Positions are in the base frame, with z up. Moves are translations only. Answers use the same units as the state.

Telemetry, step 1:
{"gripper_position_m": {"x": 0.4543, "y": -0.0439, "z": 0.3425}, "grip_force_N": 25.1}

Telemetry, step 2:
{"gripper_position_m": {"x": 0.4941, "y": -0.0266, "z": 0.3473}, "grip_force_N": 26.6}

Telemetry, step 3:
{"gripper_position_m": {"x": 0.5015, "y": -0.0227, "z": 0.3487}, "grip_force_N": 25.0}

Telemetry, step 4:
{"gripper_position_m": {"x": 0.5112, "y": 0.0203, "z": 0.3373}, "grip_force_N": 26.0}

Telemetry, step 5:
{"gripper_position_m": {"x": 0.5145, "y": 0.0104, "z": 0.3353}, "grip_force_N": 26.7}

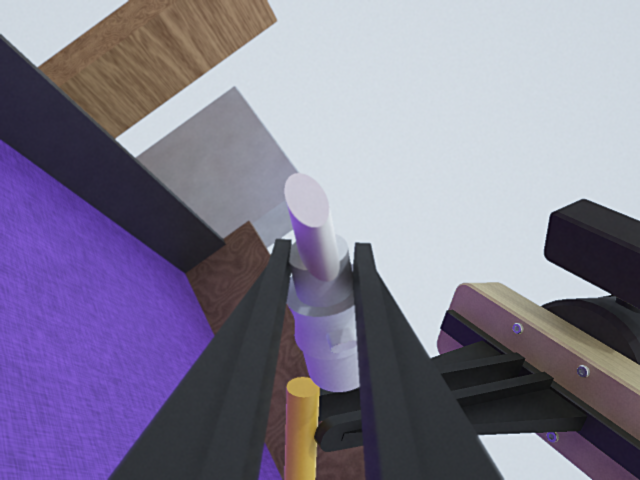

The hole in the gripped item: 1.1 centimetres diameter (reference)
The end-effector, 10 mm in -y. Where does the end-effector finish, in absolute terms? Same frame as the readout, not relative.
{"x": 0.5145, "y": 0.0004, "z": 0.3353}
